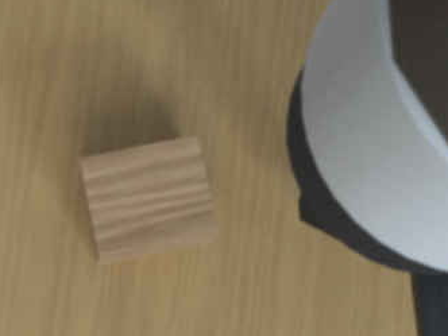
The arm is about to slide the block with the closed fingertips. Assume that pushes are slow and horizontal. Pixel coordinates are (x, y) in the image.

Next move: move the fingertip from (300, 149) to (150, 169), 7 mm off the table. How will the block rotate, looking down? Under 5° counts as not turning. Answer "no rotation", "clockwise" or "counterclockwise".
counterclockwise

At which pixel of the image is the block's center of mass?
(146, 201)
